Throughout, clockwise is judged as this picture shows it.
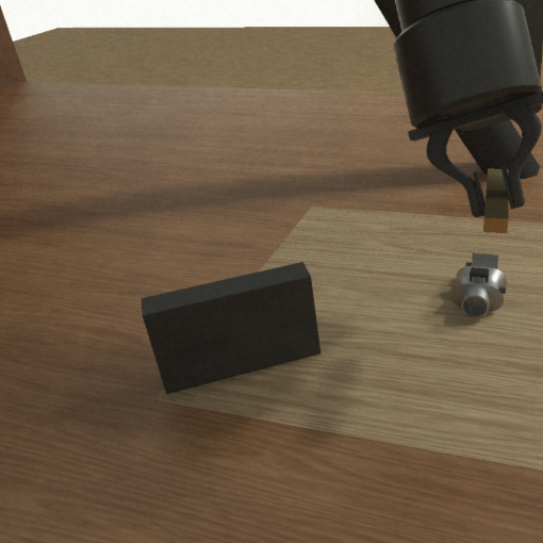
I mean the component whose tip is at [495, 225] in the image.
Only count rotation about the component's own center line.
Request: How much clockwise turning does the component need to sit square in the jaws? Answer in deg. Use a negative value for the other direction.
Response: -18
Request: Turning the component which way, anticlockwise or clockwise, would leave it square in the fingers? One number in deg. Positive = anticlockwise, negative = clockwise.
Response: 18
